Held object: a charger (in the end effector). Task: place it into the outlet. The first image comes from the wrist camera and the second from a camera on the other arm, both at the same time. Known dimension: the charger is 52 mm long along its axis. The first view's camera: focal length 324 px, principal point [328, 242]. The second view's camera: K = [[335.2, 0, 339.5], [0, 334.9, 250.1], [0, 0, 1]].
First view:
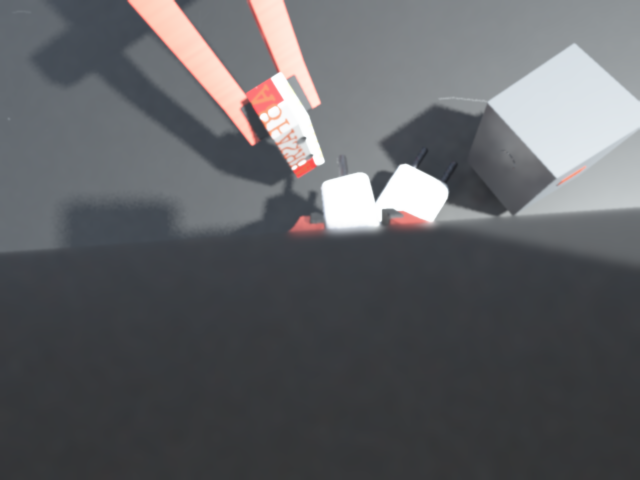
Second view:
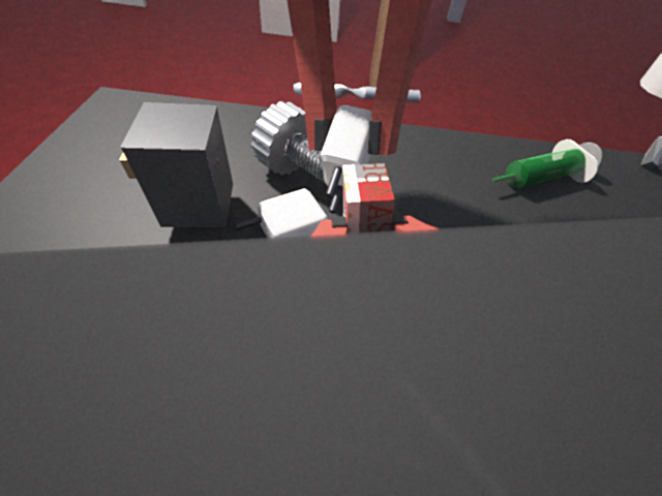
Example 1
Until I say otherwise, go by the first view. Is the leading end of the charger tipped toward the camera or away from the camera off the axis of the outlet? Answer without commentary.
away
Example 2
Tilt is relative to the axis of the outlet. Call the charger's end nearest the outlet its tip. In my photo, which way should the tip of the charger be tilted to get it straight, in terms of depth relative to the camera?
Toward the camera
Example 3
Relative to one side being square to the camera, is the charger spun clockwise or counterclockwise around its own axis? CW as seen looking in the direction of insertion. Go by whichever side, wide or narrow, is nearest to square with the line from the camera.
counterclockwise
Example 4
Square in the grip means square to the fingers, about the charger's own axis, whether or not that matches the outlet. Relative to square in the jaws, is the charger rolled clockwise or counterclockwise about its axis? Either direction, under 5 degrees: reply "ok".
counterclockwise
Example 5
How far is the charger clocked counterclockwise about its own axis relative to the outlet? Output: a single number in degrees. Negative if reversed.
1.4
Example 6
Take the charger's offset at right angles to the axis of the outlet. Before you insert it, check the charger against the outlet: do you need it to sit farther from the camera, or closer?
Closer
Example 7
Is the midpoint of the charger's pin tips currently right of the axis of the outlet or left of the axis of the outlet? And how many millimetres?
right, 11.0 mm
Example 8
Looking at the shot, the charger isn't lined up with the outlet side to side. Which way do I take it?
Left
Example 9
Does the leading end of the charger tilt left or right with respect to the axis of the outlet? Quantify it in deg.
right, 17.7 degrees
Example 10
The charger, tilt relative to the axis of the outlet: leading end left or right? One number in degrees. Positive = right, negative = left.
17.7
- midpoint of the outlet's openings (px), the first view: [306, 149]
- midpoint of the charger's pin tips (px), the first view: [346, 171]
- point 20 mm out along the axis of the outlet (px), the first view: [326, 183]
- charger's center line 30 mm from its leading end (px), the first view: [353, 218]
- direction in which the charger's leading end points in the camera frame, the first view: [-0.08, -0.84, 0.54]
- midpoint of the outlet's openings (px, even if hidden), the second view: [357, 208]
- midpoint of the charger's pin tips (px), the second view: [330, 204]
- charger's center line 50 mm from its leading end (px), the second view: [357, 127]
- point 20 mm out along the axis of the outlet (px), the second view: [353, 182]
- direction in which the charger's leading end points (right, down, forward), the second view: [-0.29, 0.91, -0.29]
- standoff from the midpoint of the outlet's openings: 16.2 mm
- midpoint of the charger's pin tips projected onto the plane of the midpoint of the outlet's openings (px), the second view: [332, 225]
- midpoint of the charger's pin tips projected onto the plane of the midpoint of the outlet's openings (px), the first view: [329, 145]
